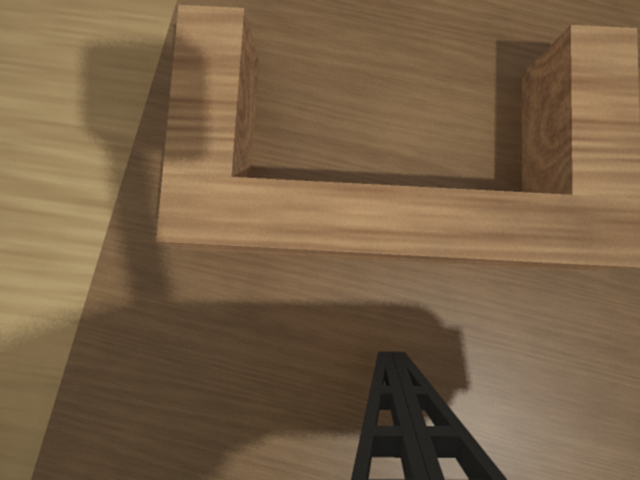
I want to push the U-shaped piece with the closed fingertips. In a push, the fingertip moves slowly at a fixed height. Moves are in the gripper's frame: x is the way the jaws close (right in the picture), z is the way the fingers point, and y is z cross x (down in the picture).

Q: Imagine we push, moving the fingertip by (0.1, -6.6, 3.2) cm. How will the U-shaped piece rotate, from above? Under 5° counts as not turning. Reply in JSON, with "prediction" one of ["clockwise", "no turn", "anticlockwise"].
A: {"prediction": "no turn"}

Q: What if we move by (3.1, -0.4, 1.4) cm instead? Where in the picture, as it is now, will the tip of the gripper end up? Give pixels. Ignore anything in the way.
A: (465, 326)

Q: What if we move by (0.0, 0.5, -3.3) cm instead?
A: (408, 441)

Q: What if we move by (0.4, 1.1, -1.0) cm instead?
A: (405, 401)
